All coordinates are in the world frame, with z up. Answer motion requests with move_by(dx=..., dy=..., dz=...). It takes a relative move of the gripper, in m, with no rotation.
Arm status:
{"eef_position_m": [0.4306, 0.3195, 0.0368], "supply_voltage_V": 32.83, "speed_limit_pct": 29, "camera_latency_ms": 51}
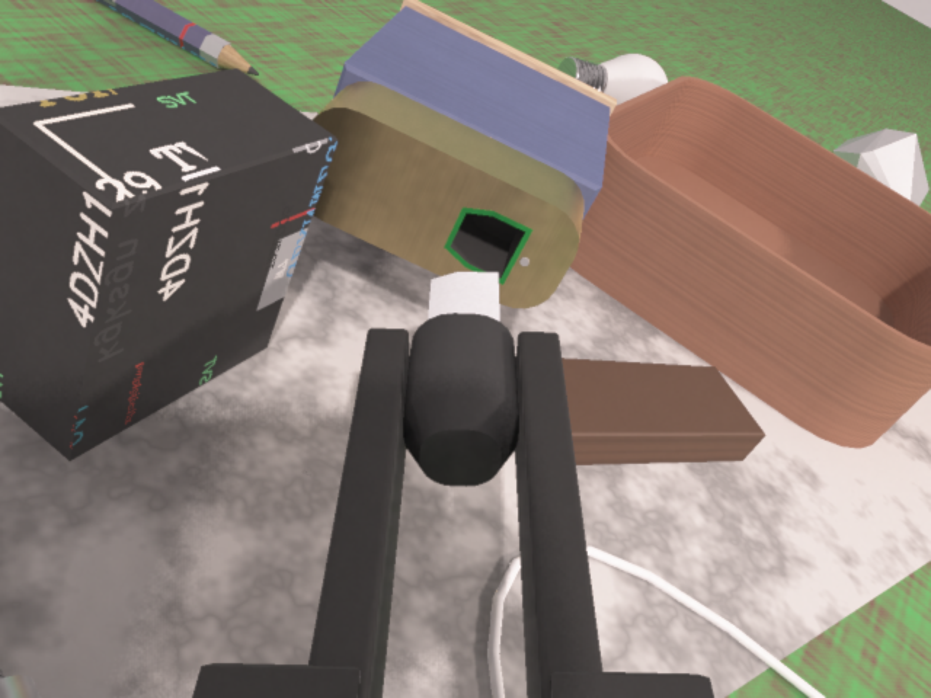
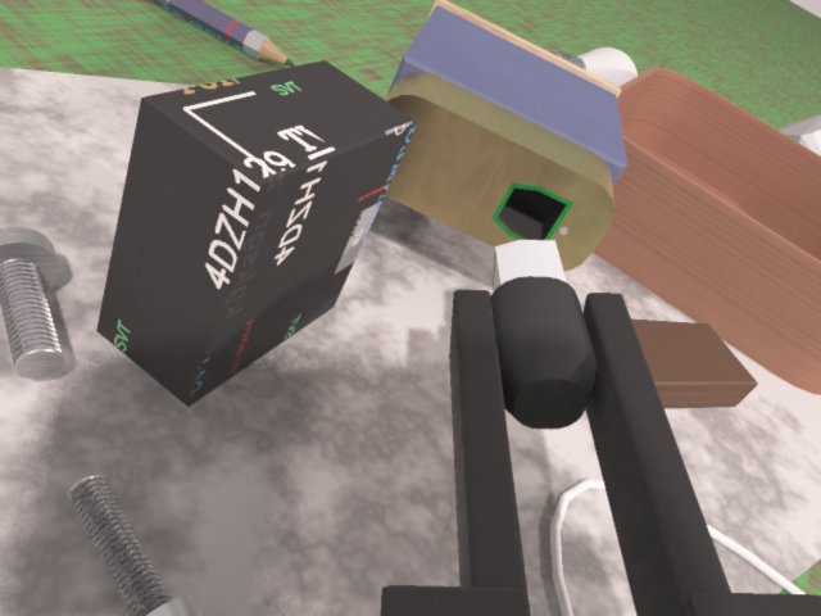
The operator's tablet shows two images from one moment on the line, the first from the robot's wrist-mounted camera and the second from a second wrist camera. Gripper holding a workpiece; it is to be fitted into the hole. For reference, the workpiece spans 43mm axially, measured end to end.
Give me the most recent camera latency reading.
51 ms

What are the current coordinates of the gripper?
[0.4306, 0.3195, 0.0368]
